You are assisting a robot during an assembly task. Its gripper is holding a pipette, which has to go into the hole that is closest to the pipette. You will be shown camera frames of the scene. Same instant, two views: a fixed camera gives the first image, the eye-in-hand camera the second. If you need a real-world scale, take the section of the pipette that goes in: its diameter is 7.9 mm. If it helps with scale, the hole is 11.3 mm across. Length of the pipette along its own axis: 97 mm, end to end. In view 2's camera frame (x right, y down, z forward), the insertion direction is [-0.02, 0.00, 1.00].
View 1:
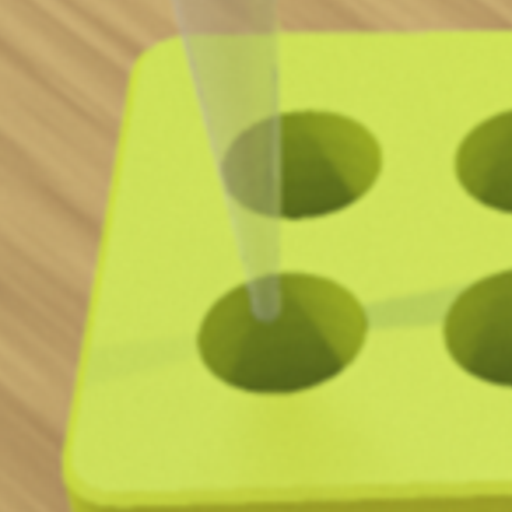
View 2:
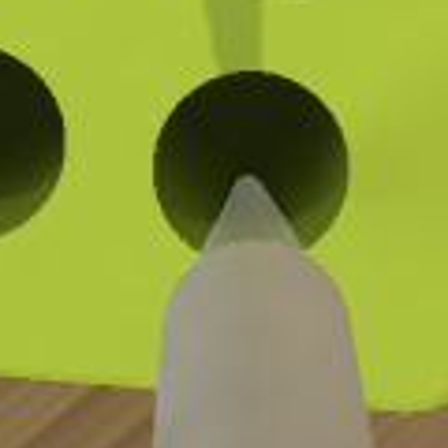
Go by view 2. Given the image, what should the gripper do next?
It's lined up and straight, so guide it straight in.
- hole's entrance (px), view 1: (282, 332)
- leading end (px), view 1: (267, 312)
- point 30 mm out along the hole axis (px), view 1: (234, 2)
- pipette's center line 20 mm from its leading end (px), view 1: (238, 96)
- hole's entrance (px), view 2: (251, 169)
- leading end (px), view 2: (248, 189)
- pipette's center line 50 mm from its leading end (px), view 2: (259, 386)
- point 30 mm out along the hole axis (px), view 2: (257, 276)
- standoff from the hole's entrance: 1.9 mm
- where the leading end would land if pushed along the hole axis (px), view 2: (247, 183)
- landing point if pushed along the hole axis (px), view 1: (270, 331)
